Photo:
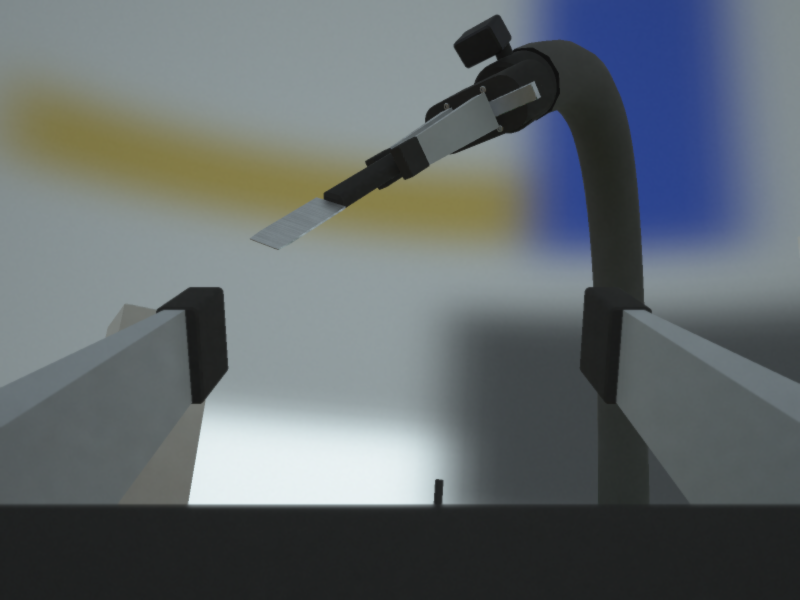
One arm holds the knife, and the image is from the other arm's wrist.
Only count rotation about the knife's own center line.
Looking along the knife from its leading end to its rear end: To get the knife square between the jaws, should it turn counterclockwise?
Yes

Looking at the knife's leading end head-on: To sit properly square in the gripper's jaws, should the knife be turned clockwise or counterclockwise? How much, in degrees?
Counterclockwise, 31.0 degrees
